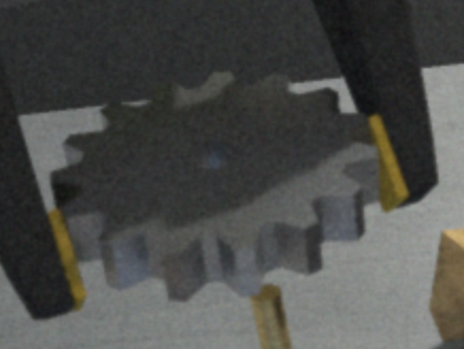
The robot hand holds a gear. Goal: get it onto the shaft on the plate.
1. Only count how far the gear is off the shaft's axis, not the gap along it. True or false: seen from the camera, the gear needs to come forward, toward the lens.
False
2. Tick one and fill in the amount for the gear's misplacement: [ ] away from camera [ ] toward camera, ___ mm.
Toward camera, 1.6 mm
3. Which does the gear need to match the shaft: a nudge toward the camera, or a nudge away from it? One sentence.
It needs a nudge away from the camera.
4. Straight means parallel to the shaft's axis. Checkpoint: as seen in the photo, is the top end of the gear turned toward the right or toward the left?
right
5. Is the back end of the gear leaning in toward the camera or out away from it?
toward
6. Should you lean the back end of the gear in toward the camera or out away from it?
away
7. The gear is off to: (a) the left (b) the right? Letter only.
a
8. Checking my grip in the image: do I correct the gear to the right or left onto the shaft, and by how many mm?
Right, 3.8 mm
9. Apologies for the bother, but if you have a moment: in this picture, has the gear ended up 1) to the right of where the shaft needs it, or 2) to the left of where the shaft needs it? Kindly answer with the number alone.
2
